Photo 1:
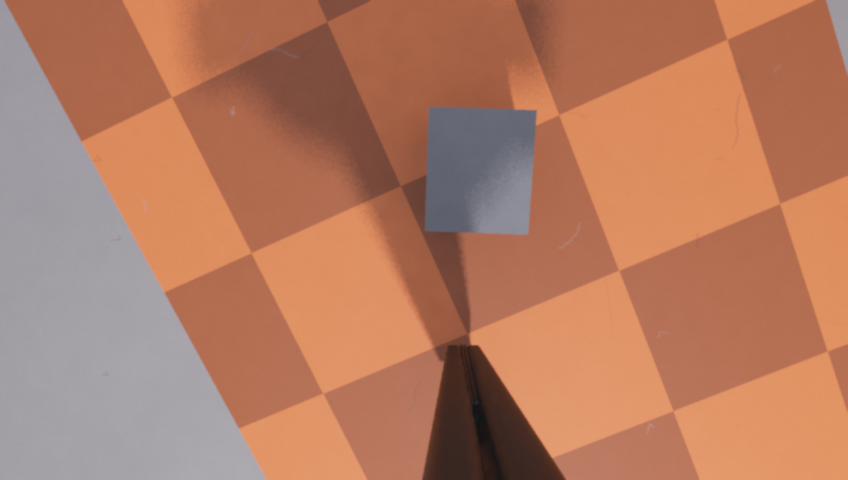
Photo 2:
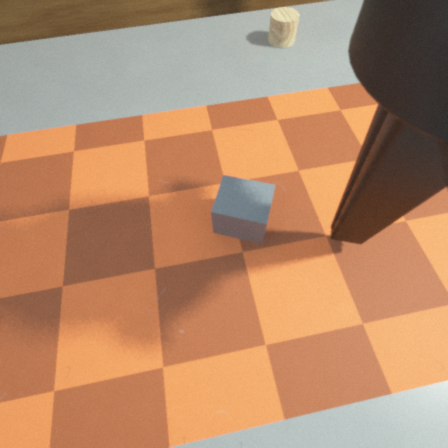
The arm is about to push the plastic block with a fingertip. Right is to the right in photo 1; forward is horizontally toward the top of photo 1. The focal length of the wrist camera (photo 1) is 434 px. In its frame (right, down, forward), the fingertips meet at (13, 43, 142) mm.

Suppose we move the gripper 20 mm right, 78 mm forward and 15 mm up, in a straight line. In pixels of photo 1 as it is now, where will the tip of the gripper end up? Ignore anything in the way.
(546, 119)

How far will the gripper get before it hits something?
About 40 mm
